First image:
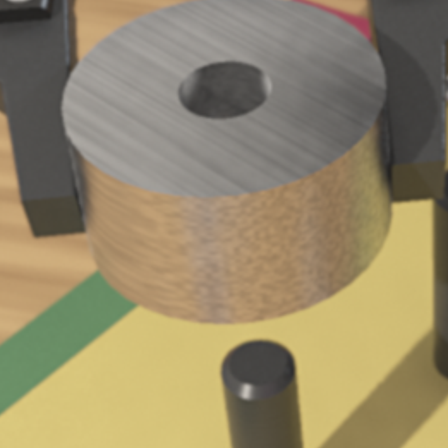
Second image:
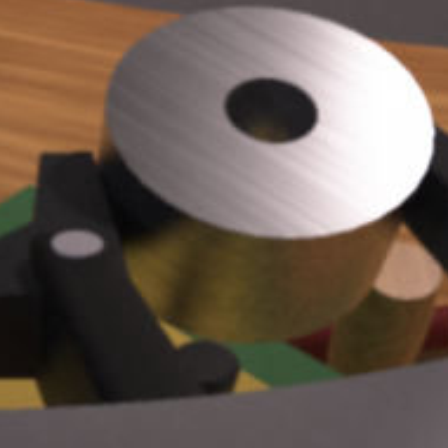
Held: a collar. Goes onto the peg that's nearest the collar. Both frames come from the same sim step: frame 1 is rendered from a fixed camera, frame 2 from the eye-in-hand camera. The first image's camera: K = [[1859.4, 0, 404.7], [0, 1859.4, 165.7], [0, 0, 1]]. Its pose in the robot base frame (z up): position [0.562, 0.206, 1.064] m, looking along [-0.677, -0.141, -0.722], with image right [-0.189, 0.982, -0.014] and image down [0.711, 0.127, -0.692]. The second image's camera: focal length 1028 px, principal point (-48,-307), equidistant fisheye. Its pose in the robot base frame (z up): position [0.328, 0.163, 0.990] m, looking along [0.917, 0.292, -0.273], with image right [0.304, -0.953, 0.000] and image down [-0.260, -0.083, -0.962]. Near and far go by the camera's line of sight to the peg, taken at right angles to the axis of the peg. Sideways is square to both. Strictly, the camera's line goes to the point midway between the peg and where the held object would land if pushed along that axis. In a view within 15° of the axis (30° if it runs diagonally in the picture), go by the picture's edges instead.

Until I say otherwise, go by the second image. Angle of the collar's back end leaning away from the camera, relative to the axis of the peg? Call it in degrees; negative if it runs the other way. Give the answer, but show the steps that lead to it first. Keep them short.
If it were straight, the collar would be seen about 46° from end-on
It's seen about 41° from end-on
Its back end leans 46 - 41 = 5° nearer to the camera, so its bottom points further from the camera
=> -5
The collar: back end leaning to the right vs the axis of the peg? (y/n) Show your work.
Bottom at (240,222)
10 mm back along its center line: (256,167)
If it were straight, that would be at (253,161)
The difference has a component of 3.8 px to the right
At about 8.69 px/mm, that's 3.8 / 8.69 = 0.4 mm
Its back end leans asin(0.4 / 10) = 2° that way, so its bottom points to the left
=> Yes
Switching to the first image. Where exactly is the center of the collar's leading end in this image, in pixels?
(240,216)
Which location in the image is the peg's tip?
(257,362)
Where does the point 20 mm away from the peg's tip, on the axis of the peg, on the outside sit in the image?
(245,261)
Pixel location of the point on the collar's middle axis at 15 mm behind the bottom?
(228,119)
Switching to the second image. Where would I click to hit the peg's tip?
(205,361)
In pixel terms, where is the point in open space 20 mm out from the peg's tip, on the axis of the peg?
(229,266)
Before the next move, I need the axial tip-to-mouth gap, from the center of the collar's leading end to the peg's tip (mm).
28.2 mm
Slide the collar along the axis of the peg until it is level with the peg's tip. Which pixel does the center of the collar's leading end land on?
(205,361)
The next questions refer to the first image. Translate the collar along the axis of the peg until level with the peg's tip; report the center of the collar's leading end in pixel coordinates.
(257,362)
